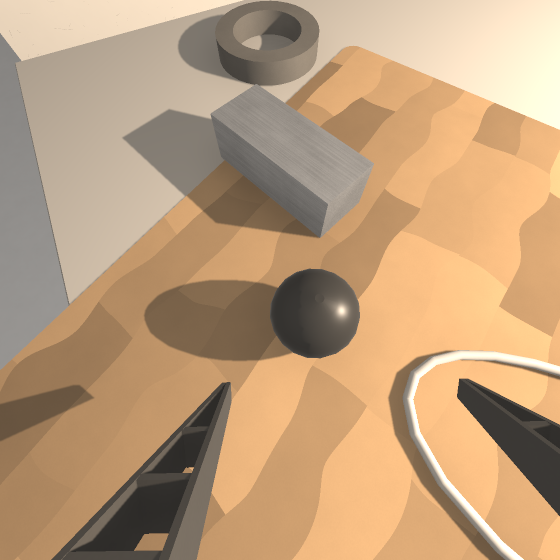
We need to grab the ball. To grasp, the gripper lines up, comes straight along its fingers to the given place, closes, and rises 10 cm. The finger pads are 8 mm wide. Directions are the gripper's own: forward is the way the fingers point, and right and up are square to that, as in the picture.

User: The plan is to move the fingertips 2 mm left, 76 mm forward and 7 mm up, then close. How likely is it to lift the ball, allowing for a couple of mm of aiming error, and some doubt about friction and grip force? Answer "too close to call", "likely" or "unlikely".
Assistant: likely
